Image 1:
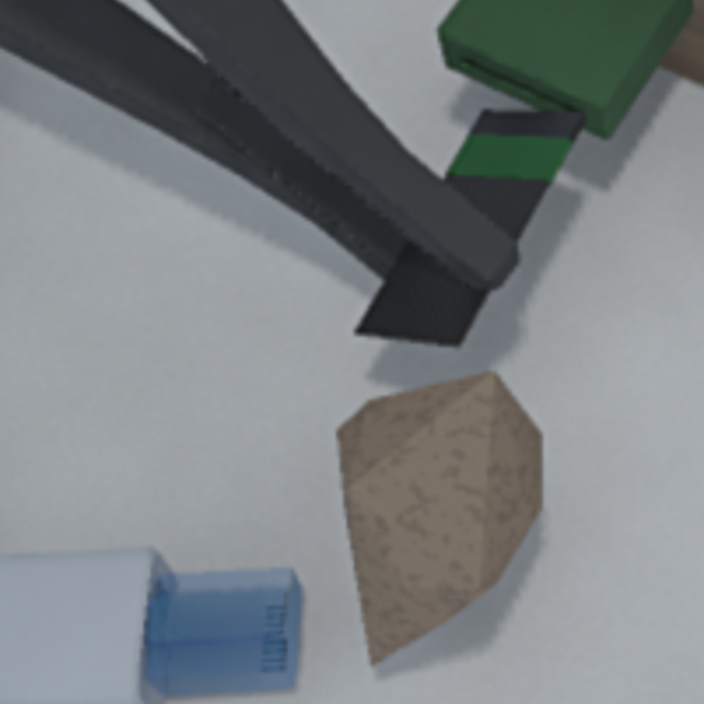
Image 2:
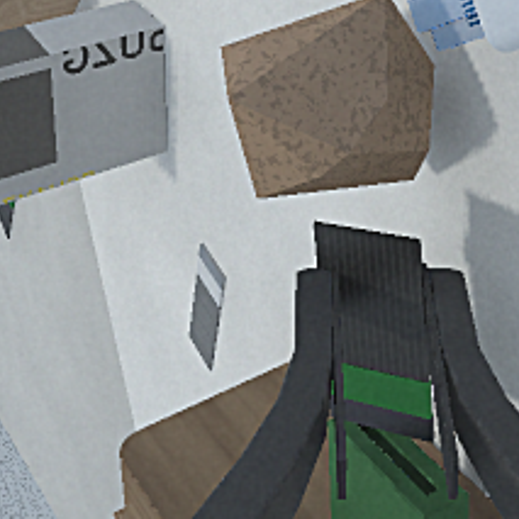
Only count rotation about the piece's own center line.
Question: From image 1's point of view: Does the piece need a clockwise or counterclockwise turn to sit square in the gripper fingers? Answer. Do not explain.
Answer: counterclockwise

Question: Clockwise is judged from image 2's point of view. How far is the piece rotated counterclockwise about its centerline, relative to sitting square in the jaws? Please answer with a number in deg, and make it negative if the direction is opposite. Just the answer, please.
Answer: -27

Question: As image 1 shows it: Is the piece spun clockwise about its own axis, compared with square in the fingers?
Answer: yes

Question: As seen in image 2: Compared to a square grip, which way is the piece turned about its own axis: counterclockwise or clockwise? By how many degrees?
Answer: 27° clockwise
